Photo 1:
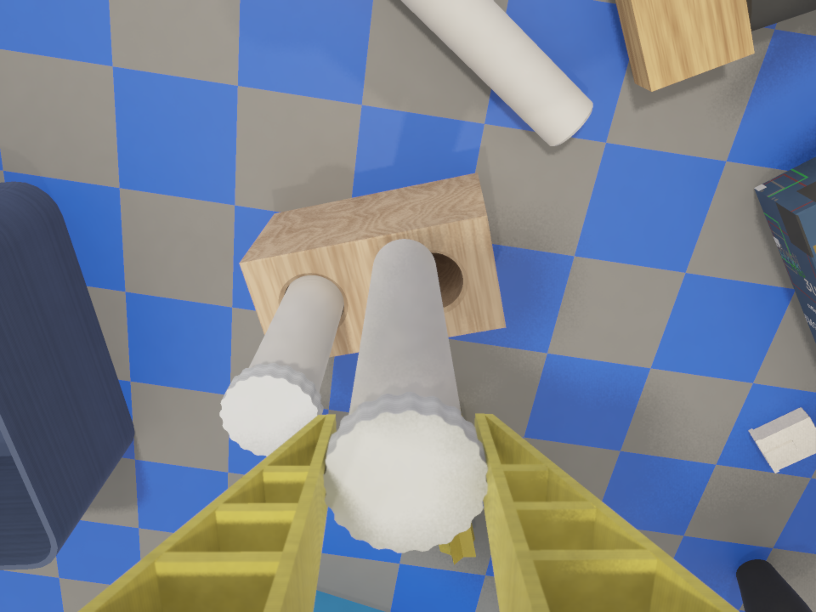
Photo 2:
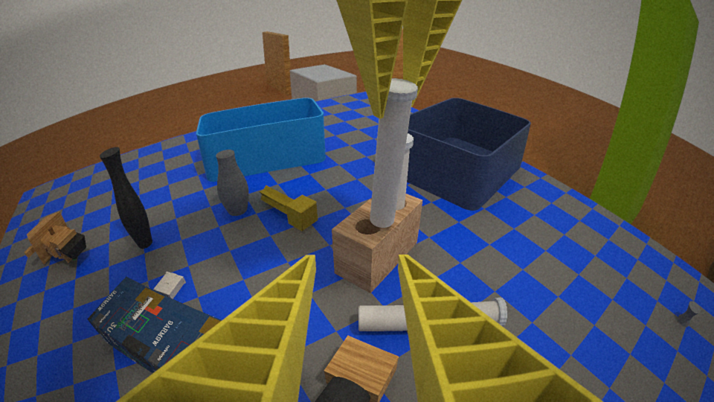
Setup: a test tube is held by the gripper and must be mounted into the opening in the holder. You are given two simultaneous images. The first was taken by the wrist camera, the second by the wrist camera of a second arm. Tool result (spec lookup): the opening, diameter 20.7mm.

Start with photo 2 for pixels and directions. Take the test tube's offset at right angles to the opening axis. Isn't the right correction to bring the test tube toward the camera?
Yes
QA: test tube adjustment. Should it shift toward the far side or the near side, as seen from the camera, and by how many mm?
Near side, 1.0 mm
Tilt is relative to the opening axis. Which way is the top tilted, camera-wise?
Toward the camera.
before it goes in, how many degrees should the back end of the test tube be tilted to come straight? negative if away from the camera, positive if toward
-6.6°
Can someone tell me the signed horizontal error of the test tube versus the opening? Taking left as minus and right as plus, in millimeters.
+11.4 mm
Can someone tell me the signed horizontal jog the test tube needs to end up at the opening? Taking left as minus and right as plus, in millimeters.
-11.4 mm
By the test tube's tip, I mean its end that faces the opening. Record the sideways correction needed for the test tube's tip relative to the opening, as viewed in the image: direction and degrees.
Right, 2.9°
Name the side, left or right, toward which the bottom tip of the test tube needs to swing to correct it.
right
